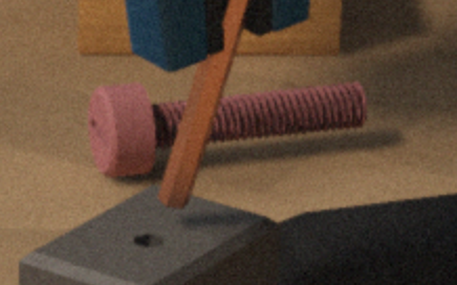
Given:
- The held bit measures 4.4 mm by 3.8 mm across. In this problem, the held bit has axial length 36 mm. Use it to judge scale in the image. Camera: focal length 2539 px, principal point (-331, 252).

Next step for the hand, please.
Swing the held bit's top 13° to the left and 10° further from the camera, pivoting on its leading end. Turn it 20° anticlockwise, as seen from its top. Shift the held bit 3.2 mm to the left and 5.3 mm nearer to the camera. Then push it straight in.
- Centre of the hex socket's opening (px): (148, 240)
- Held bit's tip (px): (172, 201)
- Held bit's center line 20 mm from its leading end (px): (209, 82)
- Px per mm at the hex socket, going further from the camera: 3.0
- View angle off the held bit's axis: 58°
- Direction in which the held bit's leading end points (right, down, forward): [-0.13, 0.80, 0.59]
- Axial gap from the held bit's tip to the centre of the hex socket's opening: 3.7 mm
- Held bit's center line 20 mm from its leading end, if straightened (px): (175, 67)
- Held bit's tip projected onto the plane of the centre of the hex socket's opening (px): (172, 225)
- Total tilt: 16°
